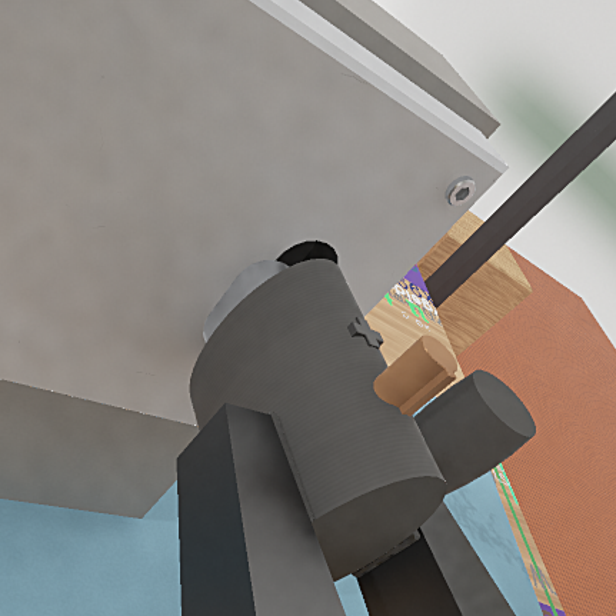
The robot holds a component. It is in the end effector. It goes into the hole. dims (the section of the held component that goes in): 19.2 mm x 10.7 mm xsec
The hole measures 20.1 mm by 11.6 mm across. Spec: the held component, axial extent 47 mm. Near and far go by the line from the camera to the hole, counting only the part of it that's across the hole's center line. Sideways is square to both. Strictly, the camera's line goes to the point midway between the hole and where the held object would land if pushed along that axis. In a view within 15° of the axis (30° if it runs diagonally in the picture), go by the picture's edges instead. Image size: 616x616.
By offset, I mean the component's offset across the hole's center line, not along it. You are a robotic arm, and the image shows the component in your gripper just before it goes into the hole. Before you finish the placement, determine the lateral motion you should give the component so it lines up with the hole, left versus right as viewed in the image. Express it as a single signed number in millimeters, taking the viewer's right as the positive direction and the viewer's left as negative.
+6.7 mm
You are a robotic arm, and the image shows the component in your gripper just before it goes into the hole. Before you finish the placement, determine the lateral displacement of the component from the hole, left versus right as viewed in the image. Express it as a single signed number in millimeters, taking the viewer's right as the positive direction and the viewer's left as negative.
-6.7 mm
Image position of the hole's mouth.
x=286, y=292
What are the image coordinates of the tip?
x=246, y=305
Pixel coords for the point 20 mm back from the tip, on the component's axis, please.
x=278, y=394
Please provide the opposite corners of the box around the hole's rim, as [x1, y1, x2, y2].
[237, 241, 338, 336]
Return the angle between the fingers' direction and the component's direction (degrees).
0
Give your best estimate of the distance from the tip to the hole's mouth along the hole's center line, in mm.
0.2
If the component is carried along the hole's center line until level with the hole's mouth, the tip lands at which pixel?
x=246, y=304
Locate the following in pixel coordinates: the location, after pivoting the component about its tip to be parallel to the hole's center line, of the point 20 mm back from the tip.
x=278, y=394
